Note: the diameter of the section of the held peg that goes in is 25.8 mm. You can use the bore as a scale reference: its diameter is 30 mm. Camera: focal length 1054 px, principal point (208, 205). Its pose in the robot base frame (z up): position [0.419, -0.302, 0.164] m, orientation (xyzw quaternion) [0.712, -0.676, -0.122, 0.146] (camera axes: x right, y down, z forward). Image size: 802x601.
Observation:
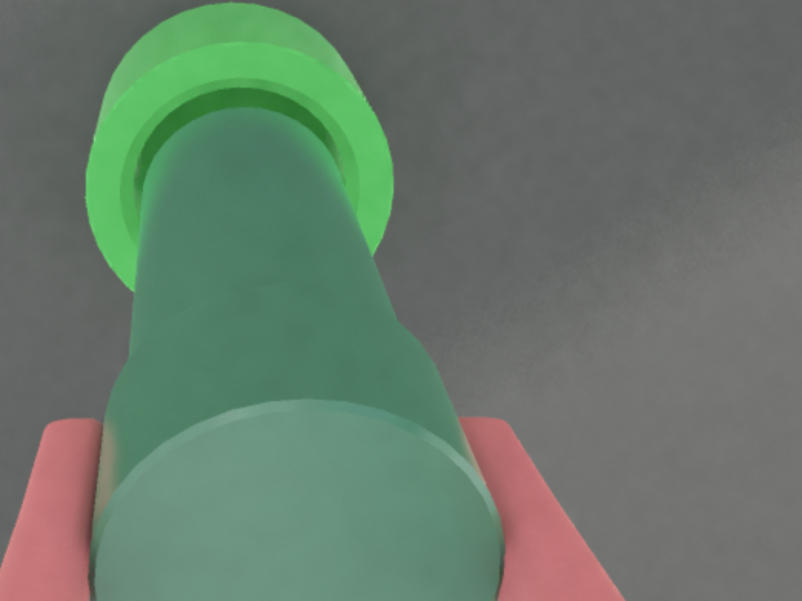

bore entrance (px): (240, 194)
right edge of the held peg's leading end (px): (324, 186)
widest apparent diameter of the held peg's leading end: 168 px
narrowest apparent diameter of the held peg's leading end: 154 px
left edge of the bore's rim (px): (134, 209)
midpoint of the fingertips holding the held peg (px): (276, 438)
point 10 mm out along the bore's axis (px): (243, 222)
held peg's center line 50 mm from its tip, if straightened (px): (271, 411)
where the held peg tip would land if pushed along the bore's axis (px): (237, 171)
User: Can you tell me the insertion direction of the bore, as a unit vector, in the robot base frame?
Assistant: [0.00, 0.00, -1.00]
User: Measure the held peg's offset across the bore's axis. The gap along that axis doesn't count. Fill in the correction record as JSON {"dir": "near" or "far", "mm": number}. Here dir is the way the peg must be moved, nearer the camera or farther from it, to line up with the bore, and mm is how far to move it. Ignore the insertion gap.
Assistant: {"dir": "far", "mm": 3.4}
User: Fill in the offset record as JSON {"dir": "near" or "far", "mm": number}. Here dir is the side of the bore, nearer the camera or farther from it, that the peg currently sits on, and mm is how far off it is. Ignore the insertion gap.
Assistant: {"dir": "near", "mm": 3.4}
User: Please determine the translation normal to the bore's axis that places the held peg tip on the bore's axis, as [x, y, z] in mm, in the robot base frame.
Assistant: [-3.4, -0.5, 0.0]
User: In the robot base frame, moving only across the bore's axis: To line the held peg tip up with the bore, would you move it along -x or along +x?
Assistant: -x
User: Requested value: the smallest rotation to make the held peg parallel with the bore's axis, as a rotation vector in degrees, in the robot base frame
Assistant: [0, 1, 0]
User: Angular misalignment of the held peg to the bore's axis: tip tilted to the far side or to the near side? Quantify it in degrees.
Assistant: near side, 1 degree
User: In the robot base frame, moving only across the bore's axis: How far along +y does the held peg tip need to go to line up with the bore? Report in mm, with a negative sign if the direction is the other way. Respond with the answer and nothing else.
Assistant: -0.5
